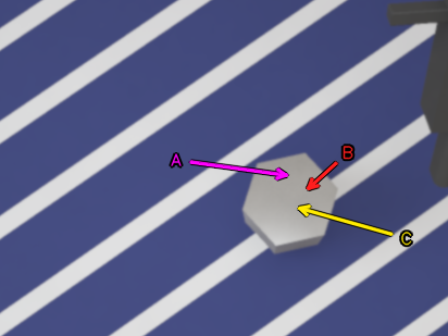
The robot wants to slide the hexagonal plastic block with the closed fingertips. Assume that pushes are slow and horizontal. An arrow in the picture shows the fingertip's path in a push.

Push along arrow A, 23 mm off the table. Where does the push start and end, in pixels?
From [191, 162] to [286, 175]

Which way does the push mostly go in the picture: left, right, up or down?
right

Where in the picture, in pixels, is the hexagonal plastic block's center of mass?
[289, 206]

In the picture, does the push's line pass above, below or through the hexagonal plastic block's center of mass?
Above it

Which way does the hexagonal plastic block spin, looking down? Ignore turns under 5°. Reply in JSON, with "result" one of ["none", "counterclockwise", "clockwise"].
{"result": "clockwise"}
